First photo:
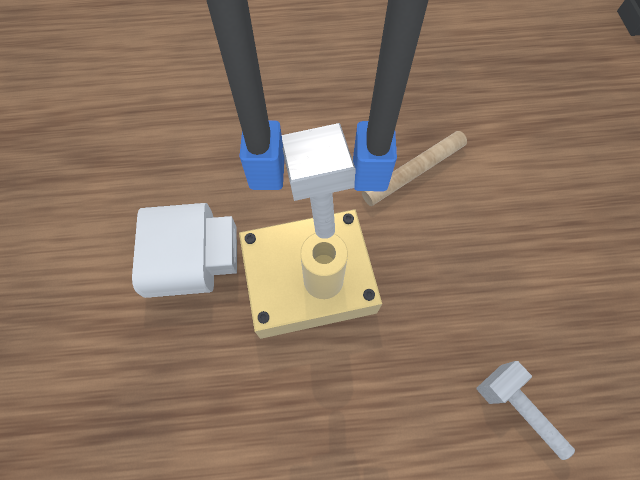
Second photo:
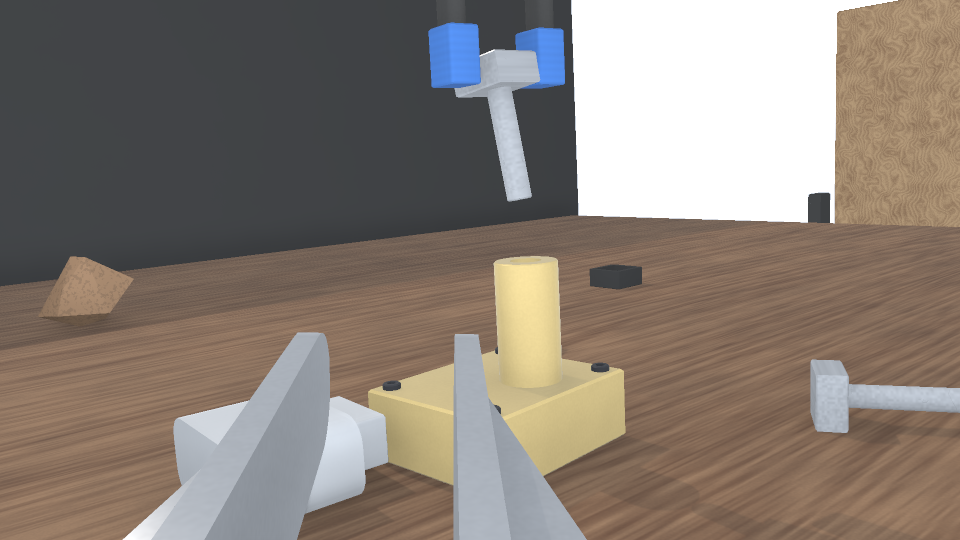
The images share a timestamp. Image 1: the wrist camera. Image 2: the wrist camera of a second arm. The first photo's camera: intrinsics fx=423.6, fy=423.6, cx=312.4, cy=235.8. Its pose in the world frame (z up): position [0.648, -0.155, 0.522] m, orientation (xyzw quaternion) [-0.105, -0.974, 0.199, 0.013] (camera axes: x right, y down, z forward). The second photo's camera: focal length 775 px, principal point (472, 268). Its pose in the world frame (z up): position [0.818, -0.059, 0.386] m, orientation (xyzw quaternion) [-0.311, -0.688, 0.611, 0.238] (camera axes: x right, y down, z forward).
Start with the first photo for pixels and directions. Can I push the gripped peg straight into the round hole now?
No. Tilt the gripped peg's rear end 4 degrees right and 8 degrees towards the camera, pivoting on its bottom. Move the gripped peg 2.0 mm towards the camera. Then guide it straight in.
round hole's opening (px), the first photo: (324, 252)
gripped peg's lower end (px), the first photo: (325, 230)
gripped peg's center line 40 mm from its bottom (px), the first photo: (317, 160)
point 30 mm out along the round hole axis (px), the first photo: (324, 223)
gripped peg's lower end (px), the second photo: (519, 199)
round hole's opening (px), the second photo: (525, 260)
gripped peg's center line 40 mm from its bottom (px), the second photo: (495, 73)
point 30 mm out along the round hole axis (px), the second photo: (521, 164)
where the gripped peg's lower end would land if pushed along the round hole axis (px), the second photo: (522, 259)
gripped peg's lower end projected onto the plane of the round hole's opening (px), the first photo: (324, 248)
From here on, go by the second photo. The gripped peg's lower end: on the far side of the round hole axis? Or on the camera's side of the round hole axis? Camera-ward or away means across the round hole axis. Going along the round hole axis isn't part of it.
far side
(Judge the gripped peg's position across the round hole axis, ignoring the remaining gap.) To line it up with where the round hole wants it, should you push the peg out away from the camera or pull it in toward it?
Pull in
